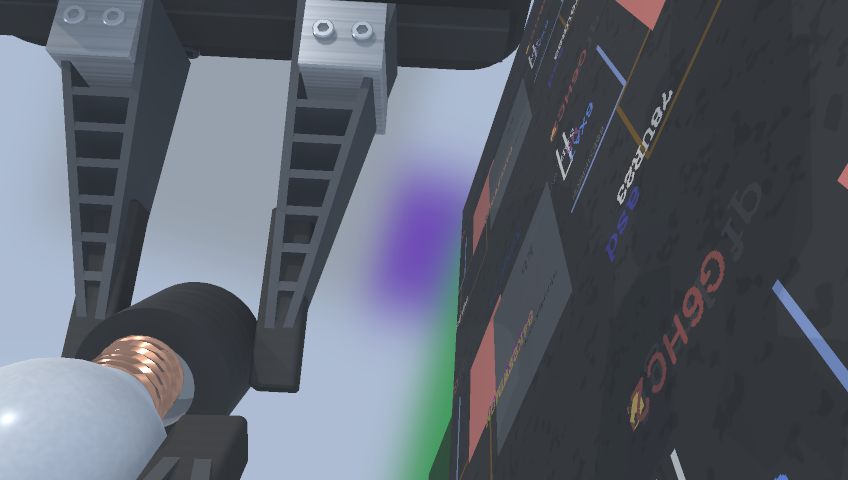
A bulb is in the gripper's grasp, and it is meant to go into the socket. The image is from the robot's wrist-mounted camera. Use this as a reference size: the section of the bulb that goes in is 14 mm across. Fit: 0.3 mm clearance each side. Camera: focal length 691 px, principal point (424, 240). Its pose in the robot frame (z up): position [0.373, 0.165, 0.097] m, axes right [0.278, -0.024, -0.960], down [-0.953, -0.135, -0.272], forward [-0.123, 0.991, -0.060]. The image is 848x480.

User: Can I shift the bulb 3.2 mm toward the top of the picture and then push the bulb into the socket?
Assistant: Not yet. That move goes the wrong way. Swing the bulb's tail end 5° toward the top of the picture, pivoting on its leading end. Move the bulb 3.2 mm toward the bottom of the picture. Then push it straight in.
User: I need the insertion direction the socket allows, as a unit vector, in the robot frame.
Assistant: [-0.01, 1.00, -0.03]
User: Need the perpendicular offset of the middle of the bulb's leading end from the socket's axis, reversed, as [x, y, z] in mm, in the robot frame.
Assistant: [-3.1, 0.0, -0.7]
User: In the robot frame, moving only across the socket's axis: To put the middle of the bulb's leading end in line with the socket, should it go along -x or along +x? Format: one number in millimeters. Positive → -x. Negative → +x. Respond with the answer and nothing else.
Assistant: 3.1
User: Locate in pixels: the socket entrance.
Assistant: (150, 386)
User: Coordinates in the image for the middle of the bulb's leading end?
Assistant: (142, 374)
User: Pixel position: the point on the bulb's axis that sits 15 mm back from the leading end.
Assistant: (102, 416)
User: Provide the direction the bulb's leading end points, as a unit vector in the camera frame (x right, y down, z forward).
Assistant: [-0.03, -0.20, 0.98]
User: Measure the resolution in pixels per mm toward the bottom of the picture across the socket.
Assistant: 5.8
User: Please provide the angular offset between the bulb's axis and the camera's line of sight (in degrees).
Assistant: 30
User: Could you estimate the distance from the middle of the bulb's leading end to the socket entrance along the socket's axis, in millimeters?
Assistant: 3.5
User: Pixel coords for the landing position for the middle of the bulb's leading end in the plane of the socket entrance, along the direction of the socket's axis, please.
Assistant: (151, 367)
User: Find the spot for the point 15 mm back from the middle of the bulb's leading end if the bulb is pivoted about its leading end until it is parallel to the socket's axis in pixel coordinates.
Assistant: (99, 407)
